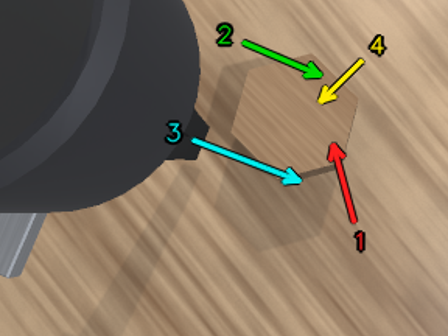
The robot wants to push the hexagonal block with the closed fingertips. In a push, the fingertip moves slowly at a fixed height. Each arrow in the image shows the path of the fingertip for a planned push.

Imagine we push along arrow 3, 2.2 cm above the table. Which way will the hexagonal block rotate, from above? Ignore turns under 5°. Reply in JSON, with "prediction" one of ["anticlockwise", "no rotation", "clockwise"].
{"prediction": "anticlockwise"}

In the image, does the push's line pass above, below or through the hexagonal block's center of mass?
Below it
